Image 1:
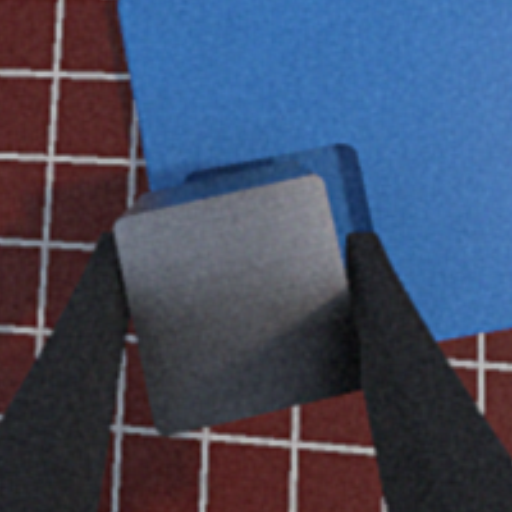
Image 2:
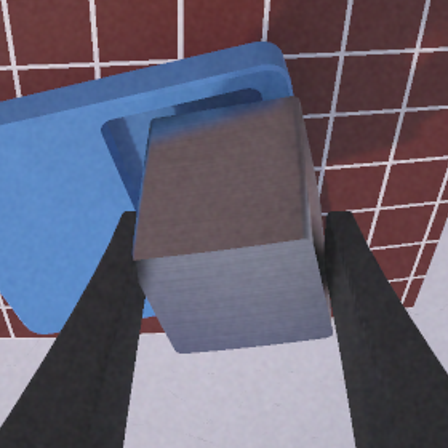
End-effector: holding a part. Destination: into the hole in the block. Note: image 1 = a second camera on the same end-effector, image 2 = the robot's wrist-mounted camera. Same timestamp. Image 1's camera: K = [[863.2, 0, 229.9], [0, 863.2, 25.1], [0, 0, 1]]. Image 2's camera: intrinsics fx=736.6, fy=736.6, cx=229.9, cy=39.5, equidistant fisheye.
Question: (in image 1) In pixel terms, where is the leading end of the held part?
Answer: (235, 259)
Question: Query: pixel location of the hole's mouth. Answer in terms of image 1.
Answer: (284, 247)
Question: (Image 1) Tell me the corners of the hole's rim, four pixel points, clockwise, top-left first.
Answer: (179, 174), (354, 140), (394, 324), (213, 355)
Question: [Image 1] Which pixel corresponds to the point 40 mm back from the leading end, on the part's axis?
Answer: (239, 297)
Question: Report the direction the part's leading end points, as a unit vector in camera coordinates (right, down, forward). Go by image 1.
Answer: [-0.01, 0.10, 1.00]
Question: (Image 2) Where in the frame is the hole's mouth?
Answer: (196, 161)
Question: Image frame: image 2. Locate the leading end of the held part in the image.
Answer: (238, 161)
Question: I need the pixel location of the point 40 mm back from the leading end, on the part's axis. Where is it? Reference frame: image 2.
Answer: (237, 284)
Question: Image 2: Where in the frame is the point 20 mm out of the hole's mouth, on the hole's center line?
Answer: (203, 217)
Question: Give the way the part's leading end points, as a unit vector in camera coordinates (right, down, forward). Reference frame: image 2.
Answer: [0.01, -0.57, 0.82]
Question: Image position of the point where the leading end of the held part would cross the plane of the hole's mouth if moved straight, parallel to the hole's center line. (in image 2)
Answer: (236, 151)
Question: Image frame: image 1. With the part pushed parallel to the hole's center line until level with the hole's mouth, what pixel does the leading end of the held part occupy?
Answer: (237, 256)
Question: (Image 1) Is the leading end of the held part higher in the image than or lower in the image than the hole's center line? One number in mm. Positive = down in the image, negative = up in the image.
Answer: +2
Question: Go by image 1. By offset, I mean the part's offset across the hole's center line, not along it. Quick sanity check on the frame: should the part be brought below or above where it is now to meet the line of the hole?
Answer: Above
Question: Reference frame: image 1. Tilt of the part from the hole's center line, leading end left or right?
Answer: Left
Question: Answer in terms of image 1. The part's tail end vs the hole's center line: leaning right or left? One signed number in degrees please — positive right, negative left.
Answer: +8
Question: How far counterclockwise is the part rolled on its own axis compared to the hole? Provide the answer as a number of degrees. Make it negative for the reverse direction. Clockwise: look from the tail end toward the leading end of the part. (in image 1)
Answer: +1
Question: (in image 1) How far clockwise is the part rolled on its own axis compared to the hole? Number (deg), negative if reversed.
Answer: -1
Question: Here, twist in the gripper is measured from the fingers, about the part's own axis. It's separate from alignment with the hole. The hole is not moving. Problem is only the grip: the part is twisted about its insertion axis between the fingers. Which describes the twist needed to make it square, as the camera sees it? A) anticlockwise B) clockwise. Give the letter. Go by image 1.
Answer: B
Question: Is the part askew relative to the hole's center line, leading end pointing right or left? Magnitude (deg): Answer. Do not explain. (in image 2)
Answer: Right, 8°
